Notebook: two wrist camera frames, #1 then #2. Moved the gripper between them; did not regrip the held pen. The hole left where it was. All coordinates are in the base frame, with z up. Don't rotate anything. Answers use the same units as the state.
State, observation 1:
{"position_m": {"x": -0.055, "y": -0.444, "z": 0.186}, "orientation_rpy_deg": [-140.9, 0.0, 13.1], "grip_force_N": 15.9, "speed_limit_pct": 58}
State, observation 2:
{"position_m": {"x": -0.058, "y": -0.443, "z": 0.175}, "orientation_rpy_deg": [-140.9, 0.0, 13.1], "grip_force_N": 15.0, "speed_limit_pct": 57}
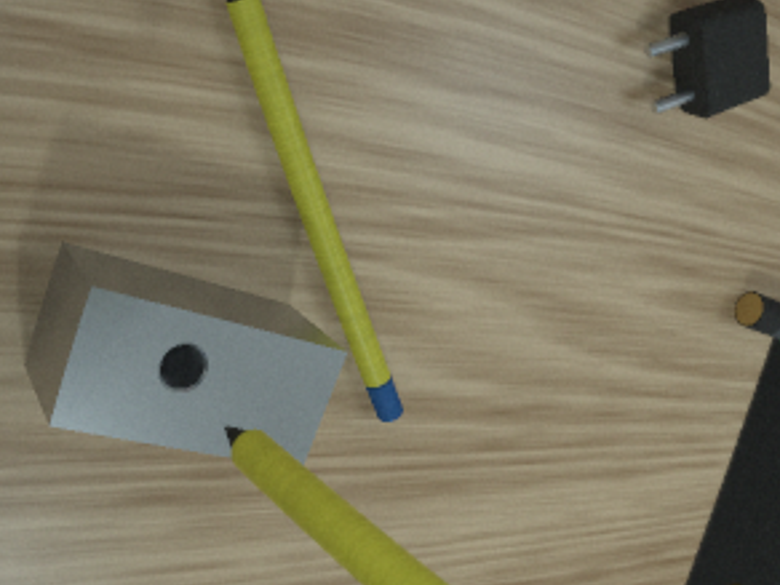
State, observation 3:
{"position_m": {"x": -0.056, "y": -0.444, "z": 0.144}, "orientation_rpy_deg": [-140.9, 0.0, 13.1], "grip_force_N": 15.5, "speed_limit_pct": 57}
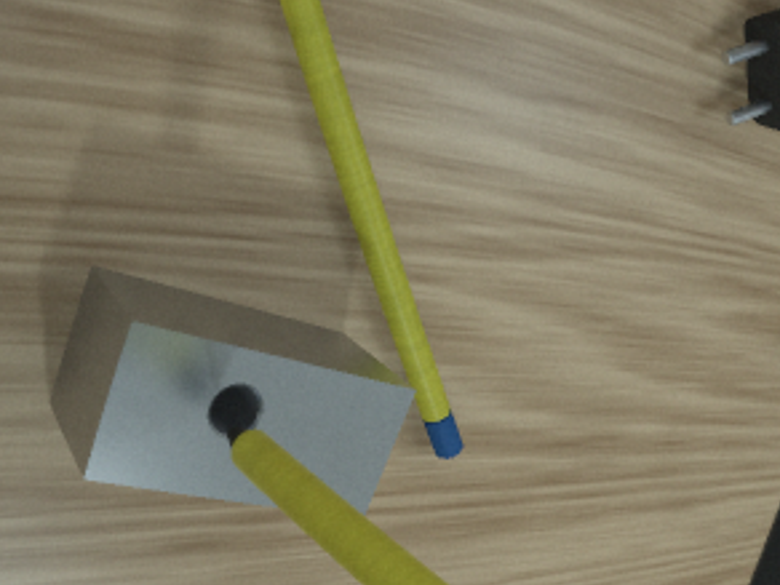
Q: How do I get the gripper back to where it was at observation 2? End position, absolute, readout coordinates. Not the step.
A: {"x": -0.058, "y": -0.443, "z": 0.175}
